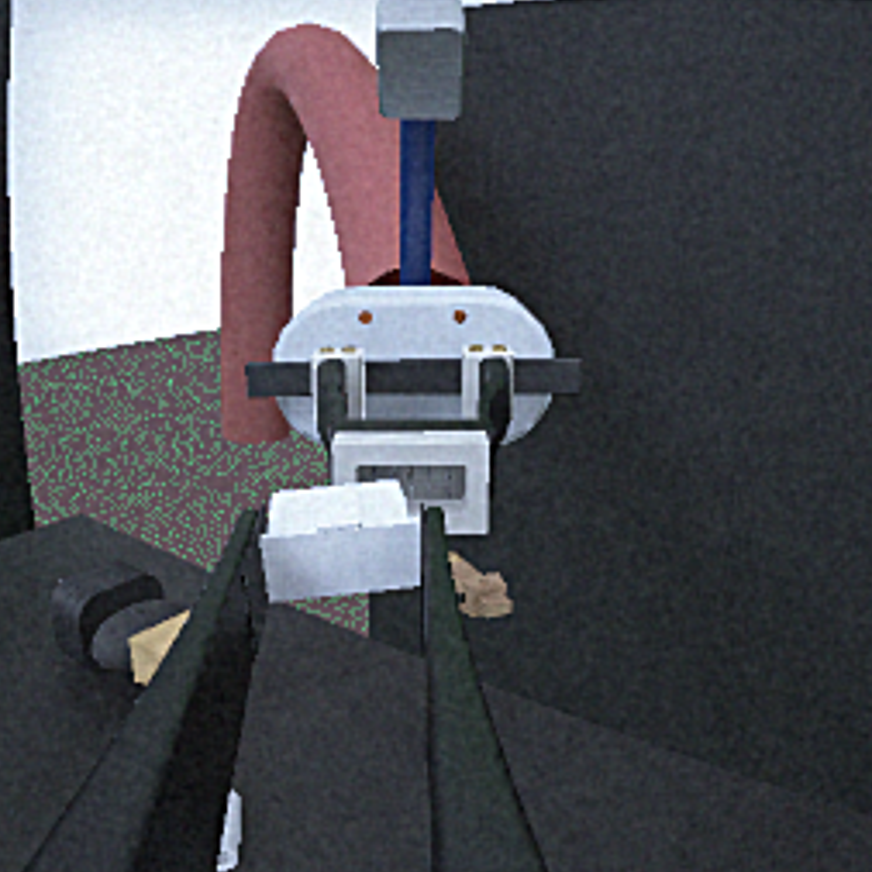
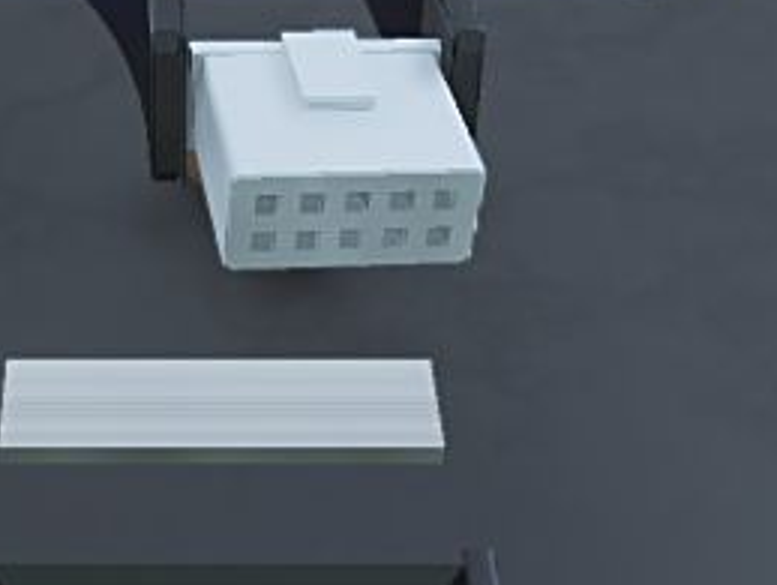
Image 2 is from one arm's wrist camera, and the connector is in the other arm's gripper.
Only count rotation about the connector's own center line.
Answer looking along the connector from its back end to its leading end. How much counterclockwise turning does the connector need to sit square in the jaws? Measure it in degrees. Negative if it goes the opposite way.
-3

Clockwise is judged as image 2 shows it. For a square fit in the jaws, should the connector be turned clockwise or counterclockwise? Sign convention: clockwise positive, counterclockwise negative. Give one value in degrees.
-3

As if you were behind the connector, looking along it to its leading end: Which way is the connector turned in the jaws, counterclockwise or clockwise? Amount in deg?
3 deg counterclockwise

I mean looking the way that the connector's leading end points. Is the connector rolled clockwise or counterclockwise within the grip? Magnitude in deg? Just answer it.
3 deg counterclockwise
